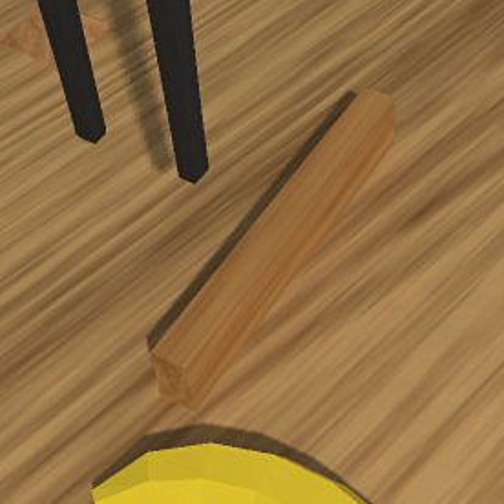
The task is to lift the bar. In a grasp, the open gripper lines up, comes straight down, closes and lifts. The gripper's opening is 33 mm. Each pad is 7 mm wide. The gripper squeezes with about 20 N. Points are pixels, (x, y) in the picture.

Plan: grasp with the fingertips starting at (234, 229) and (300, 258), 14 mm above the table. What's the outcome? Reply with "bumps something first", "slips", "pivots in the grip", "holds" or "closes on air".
holds
